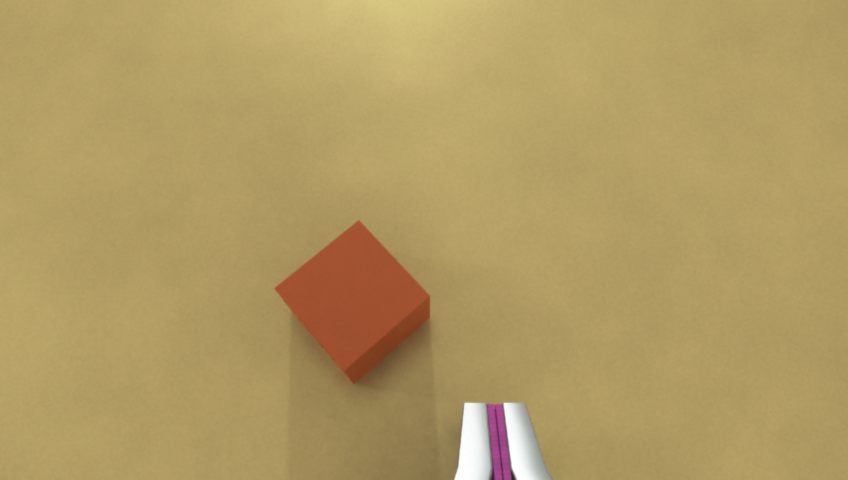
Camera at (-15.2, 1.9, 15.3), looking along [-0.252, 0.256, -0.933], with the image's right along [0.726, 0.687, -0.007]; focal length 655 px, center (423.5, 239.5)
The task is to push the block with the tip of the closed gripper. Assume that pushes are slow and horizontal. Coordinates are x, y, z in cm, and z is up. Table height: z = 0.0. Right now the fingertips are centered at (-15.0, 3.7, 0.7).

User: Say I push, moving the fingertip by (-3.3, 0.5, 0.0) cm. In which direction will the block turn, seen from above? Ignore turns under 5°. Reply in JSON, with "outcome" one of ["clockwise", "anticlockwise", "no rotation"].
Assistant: {"outcome": "anticlockwise"}
